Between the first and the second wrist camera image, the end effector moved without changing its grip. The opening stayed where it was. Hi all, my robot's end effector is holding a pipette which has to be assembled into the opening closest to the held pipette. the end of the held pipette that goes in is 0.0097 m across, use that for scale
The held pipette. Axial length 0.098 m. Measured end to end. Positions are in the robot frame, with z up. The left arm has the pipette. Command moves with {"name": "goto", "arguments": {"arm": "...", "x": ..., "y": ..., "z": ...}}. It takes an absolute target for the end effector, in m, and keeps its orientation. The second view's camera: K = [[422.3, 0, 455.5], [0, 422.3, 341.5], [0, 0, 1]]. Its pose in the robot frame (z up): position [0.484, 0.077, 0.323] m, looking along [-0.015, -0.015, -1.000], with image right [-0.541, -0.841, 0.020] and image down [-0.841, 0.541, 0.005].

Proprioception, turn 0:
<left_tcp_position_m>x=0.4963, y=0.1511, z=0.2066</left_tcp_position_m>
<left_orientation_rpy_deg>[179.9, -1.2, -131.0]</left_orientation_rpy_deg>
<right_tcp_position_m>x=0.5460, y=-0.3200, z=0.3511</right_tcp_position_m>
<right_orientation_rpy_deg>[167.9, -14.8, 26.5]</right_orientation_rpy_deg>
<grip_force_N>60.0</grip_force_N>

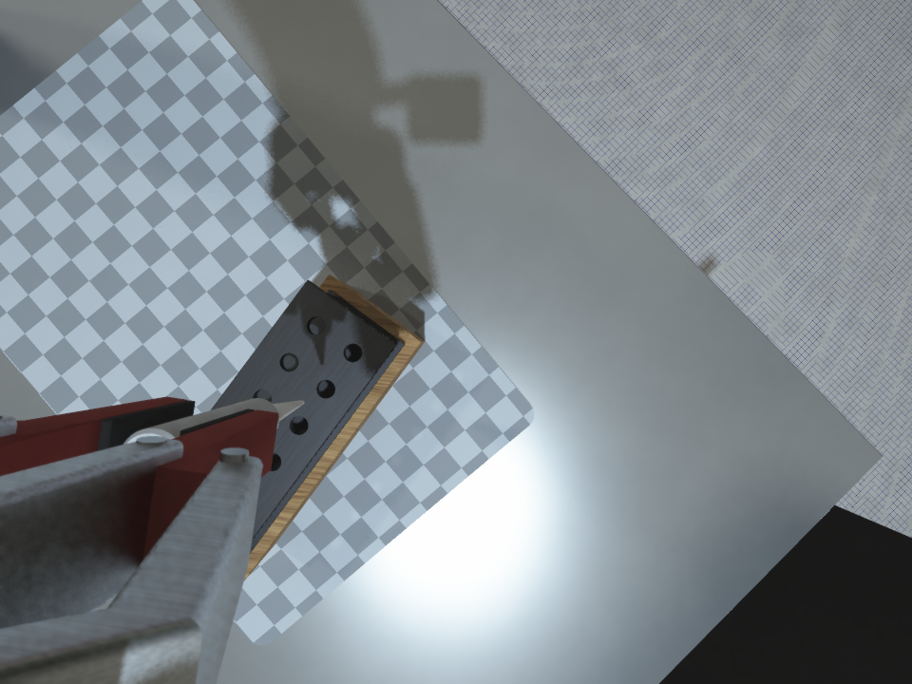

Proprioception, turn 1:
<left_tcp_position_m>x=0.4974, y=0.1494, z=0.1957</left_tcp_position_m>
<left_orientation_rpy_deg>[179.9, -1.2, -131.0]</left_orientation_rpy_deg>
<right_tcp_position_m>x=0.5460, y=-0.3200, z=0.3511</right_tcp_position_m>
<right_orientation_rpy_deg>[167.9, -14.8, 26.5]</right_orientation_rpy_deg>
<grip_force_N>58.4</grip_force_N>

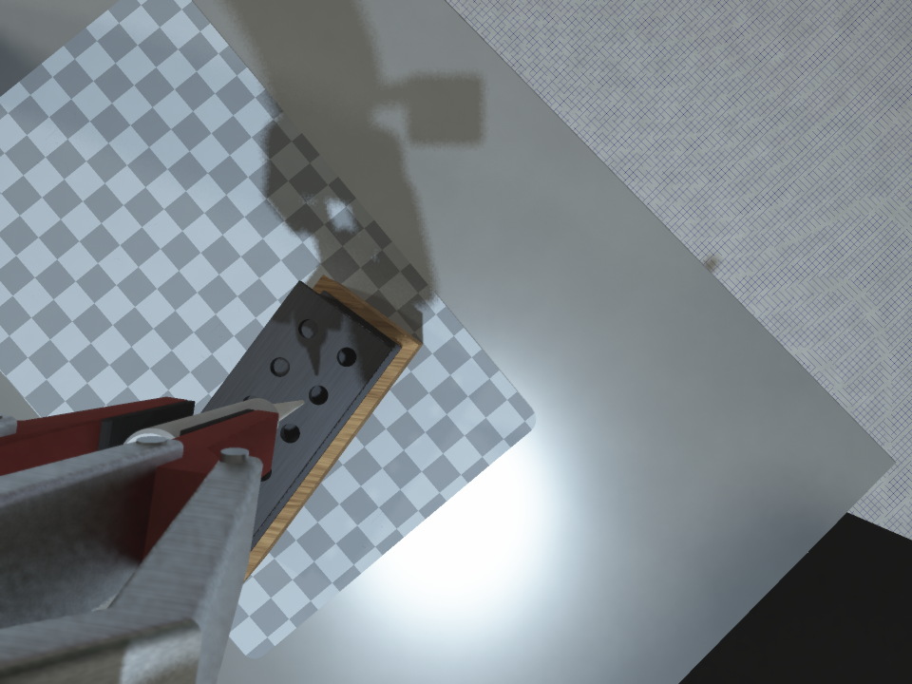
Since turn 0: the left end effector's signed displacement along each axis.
x=0.0011, y=-0.0017, z=-0.0109
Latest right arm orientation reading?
[167.9, -14.8, 26.5]
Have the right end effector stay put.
{"name": "goto", "arguments": {"arm": "right", "x": 0.5460, "y": -0.3200, "z": 0.3511}}
